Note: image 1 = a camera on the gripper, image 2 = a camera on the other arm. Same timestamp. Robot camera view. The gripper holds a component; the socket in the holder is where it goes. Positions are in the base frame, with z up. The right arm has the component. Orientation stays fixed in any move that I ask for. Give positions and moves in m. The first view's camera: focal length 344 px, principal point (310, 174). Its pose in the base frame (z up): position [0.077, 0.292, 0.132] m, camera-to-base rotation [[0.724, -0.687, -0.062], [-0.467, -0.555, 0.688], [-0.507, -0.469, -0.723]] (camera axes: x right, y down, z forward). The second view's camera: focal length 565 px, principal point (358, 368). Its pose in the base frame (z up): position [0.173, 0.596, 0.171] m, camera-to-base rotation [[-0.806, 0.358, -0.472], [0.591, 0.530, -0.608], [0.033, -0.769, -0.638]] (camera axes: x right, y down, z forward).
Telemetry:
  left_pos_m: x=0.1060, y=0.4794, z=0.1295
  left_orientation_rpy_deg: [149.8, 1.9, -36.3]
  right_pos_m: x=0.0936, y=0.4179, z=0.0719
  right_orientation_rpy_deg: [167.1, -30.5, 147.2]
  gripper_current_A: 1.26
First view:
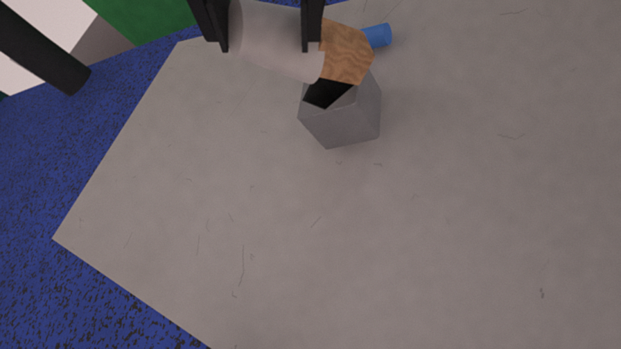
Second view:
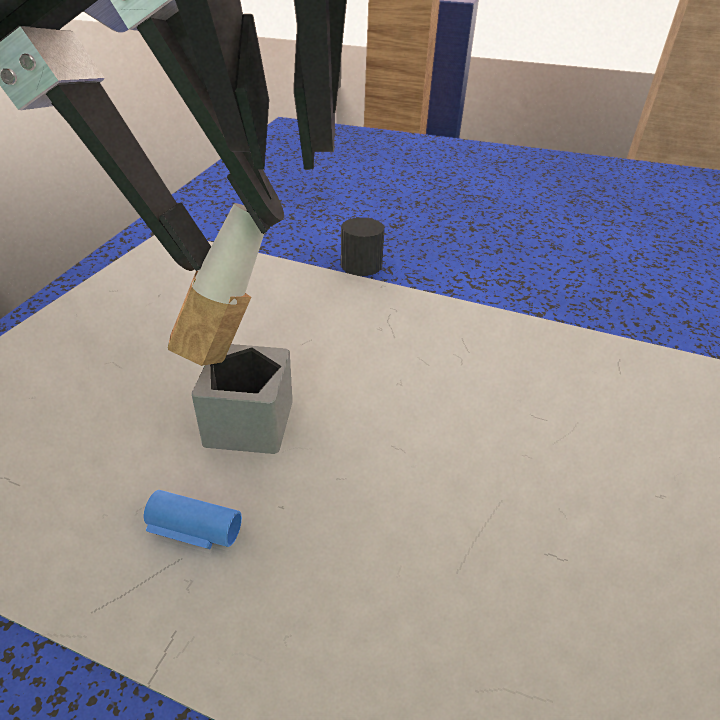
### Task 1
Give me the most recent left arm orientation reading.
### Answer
[149.8, 1.9, -36.3]
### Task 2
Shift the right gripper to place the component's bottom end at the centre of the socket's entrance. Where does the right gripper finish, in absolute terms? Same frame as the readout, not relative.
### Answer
x=0.0788, y=0.4295, z=0.0636
